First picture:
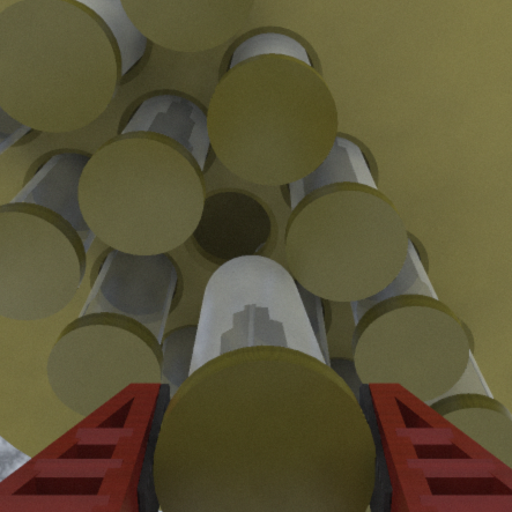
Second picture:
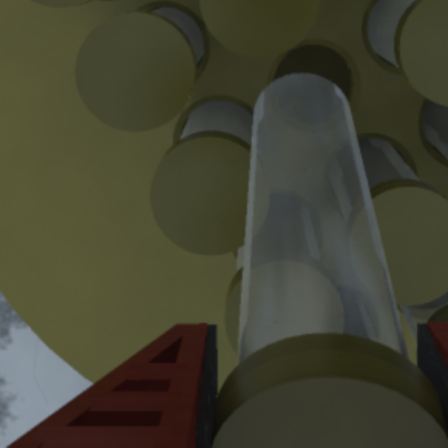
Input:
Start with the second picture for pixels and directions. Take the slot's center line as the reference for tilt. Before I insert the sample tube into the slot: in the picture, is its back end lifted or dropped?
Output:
Dropped
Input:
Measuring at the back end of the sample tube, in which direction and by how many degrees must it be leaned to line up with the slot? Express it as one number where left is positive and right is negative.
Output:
-2.2°
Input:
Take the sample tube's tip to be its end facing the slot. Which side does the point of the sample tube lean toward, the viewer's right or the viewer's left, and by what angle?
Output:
The viewer's right, 2.2°
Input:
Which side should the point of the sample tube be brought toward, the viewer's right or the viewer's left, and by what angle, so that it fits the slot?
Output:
The viewer's left, 2.2°
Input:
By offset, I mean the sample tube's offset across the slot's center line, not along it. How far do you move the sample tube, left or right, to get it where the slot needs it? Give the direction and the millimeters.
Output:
6.8 mm right
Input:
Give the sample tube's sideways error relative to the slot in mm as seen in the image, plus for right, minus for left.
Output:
-6.8 mm
